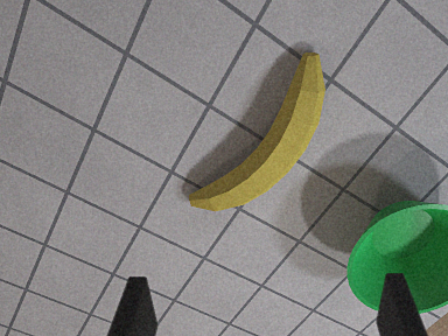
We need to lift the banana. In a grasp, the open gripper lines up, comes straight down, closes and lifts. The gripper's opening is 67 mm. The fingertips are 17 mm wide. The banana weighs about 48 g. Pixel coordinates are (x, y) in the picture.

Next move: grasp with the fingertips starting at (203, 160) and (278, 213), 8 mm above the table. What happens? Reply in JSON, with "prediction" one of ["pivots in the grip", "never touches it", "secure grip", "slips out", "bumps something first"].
{"prediction": "secure grip"}
